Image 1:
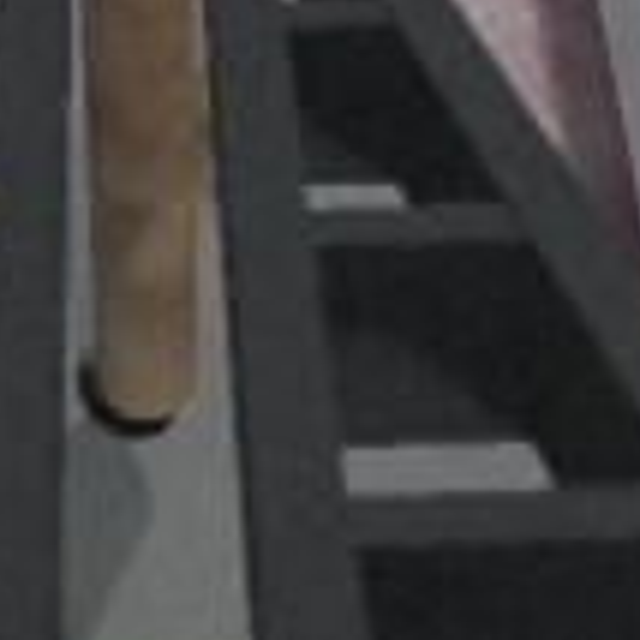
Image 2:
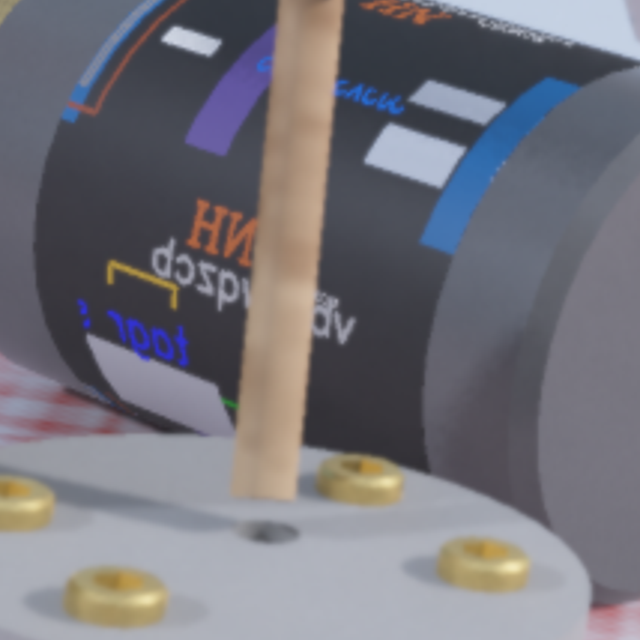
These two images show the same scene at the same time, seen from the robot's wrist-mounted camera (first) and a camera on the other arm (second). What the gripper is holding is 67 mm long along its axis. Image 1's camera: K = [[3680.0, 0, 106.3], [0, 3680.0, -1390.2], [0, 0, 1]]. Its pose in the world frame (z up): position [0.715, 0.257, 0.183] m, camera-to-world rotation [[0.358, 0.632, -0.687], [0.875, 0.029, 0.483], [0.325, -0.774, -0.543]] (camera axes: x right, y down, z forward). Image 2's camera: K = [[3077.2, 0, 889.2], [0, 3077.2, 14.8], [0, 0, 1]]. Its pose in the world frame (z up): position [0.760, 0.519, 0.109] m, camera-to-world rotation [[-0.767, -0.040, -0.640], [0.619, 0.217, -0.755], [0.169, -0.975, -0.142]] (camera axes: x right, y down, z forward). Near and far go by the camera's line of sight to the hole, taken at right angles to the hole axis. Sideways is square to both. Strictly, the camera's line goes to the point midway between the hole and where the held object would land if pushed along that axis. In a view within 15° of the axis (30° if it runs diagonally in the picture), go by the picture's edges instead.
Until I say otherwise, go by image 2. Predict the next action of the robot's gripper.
Swing the gripped rod's back end 2.7° right and 20.1° toward the camera, pivoting on its lower end. Shift the gripped rod 0.1 cm right. Then guide it straight in.
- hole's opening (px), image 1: (128, 385)
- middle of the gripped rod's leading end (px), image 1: (147, 369)
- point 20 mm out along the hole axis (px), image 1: (289, 134)
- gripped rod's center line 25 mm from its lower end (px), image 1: (137, 24)
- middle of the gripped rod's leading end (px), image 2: (262, 498)
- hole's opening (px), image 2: (265, 531)
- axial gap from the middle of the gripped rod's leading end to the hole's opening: 0.2 cm
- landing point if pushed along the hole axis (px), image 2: (257, 531)
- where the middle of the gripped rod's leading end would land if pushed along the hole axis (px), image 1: (129, 398)
